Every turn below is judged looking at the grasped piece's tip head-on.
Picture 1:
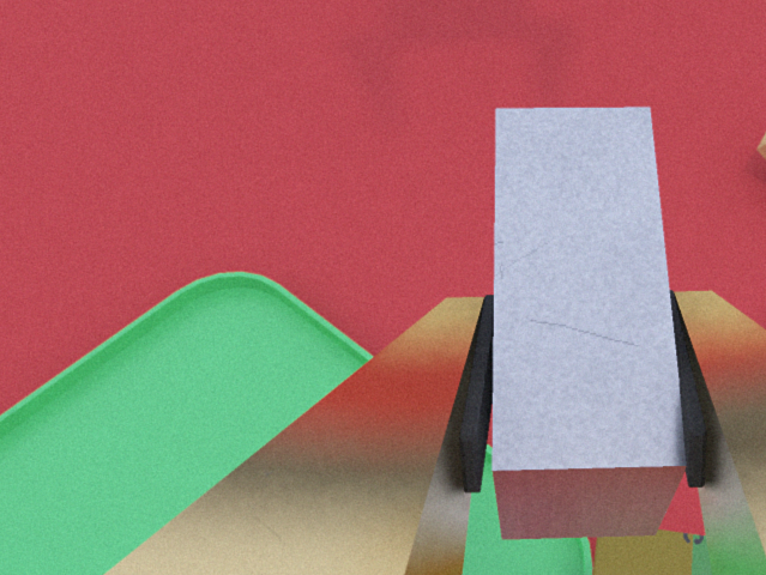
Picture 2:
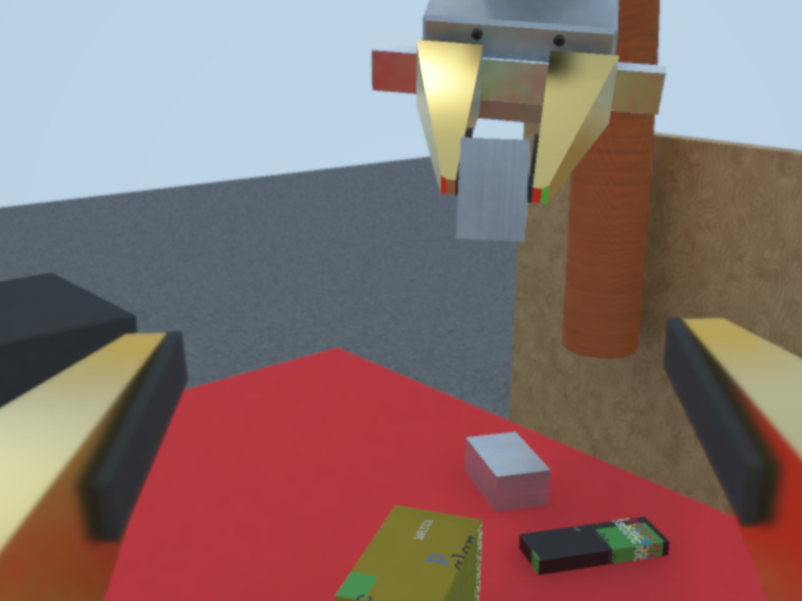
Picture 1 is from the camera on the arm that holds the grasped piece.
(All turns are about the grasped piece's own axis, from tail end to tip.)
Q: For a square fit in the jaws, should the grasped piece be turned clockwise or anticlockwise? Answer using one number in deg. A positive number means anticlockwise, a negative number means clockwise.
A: -3.1
